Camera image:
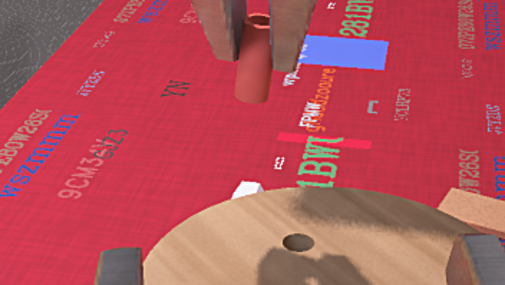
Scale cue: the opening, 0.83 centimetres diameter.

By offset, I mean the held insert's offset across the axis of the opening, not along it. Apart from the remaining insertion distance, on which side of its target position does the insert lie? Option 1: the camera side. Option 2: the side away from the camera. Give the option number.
1
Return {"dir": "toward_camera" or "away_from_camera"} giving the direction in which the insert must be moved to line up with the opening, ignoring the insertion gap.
{"dir": "away_from_camera"}
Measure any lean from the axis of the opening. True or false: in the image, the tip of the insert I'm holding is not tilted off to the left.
False
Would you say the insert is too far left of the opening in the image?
Yes
